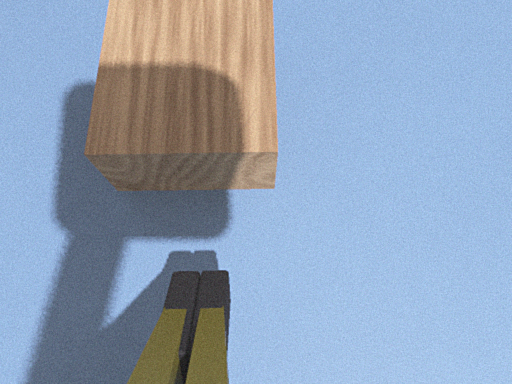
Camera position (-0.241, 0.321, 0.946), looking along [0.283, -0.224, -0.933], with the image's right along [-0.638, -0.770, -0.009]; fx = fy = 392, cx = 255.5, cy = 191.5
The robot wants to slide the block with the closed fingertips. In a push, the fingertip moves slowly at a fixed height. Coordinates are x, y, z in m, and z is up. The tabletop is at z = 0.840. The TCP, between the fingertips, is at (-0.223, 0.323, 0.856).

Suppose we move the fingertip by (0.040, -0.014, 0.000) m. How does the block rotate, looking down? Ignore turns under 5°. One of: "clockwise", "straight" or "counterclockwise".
clockwise

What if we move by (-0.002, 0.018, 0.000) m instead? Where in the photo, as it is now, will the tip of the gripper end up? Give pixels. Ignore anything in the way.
(138, 348)

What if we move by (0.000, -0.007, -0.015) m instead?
(232, 276)

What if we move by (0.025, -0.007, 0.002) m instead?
(160, 186)

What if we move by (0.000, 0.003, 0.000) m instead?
(190, 296)

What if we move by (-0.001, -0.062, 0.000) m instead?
(397, 134)

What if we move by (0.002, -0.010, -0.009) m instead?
(234, 258)
